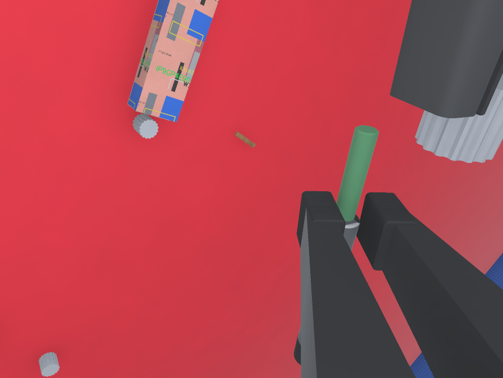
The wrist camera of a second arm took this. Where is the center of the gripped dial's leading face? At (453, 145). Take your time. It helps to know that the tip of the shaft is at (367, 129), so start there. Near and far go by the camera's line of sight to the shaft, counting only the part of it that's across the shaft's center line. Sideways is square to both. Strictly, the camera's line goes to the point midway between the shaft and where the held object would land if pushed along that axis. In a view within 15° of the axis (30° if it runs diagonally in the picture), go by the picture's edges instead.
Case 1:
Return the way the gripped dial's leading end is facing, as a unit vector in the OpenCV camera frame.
[-0.03, 0.81, 0.58]
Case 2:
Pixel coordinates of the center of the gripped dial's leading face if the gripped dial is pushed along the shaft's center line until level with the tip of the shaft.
(452, 146)
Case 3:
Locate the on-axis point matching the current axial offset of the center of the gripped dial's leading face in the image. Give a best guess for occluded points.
(367, 127)
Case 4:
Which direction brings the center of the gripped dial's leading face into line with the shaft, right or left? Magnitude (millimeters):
20.2 mm left
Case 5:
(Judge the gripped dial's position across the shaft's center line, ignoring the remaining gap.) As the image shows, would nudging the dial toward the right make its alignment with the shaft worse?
Yes
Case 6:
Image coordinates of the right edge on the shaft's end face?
(377, 131)
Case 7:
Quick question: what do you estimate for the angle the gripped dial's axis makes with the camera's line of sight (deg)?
68
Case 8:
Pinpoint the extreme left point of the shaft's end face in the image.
(357, 126)
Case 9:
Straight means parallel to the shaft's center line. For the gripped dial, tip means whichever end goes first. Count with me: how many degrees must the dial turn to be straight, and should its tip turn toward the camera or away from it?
2 degrees, toward the camera.
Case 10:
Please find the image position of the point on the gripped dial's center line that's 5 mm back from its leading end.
(461, 125)
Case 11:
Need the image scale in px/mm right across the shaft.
4.0
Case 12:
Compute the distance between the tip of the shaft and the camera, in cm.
10.4 cm
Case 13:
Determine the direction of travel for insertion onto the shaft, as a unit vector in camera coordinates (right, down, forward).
[-0.05, 0.83, 0.55]
